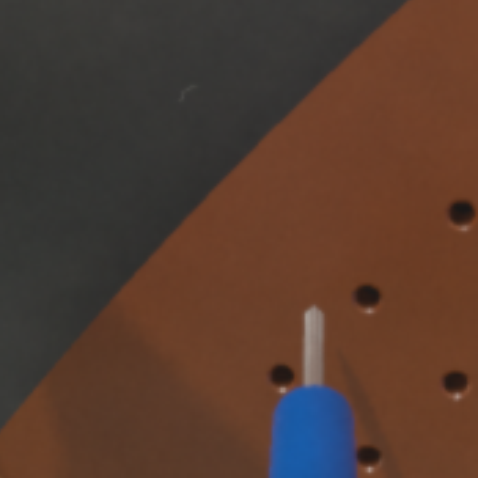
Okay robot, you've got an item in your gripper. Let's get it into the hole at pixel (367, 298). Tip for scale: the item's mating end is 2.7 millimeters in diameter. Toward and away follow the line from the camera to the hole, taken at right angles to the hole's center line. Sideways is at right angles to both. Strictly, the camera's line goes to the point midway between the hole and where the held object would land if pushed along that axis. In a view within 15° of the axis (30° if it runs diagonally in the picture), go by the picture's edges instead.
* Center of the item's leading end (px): [314, 306]
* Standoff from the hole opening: 0.0047 m
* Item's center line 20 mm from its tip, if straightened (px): [289, 357]
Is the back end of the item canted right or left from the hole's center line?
Right
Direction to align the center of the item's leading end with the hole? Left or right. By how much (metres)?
Right, 0.0069 m
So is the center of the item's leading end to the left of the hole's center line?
Yes
